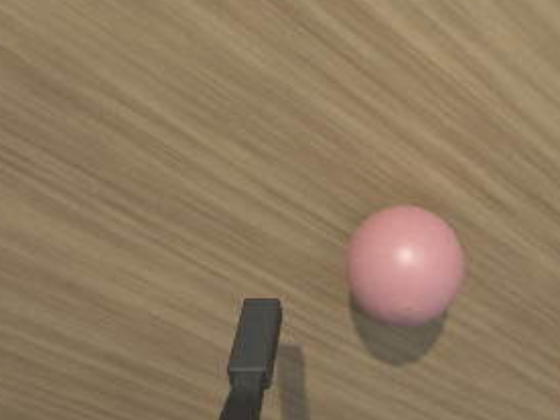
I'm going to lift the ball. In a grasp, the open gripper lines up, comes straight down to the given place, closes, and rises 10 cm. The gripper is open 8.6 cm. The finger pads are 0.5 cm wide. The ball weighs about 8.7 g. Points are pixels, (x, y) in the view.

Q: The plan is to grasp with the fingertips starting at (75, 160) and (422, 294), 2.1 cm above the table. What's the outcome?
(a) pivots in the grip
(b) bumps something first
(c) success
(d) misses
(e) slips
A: b
